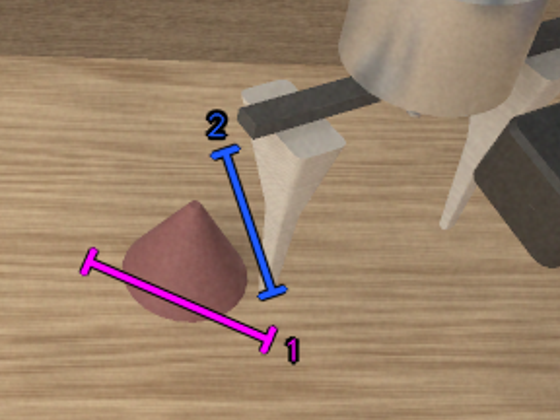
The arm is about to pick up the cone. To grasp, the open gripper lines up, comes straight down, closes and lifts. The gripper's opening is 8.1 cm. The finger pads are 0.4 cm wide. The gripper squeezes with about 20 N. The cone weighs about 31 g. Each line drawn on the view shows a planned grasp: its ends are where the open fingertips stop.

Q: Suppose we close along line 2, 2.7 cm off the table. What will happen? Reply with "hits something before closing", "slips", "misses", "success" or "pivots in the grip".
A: misses
